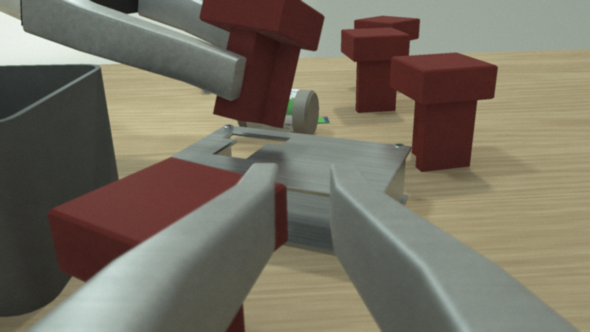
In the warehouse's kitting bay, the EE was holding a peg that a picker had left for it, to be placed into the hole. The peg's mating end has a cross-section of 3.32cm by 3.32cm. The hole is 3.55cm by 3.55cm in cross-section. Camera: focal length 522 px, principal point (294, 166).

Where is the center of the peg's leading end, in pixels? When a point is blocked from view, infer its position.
(242, 119)
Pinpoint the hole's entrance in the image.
(245, 144)
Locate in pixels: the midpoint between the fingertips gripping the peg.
(268, 68)
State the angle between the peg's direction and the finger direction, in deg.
81
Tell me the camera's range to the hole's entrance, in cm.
28.7 cm
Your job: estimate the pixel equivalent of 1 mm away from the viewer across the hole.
0.6
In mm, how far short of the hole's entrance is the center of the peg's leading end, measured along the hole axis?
14.0 mm
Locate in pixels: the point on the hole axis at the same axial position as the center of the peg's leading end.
(244, 120)
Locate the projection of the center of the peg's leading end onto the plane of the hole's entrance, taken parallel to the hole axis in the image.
(243, 144)
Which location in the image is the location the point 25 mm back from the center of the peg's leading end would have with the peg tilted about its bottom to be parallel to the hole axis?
(239, 73)
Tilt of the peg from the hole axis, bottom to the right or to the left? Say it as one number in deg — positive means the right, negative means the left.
-16
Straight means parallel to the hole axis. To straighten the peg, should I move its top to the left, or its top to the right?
Top to the left
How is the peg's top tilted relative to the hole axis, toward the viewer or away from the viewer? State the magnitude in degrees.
14° away
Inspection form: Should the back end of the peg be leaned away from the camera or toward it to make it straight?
The back end should be leaned 14° toward the camera.
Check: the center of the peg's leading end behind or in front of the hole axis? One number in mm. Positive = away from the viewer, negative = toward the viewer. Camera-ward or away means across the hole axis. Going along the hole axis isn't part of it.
+1.1
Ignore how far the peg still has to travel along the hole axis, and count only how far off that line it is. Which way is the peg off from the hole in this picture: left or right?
left
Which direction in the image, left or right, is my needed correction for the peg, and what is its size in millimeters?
Right, 1.0 mm
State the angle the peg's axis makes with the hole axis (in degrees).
21
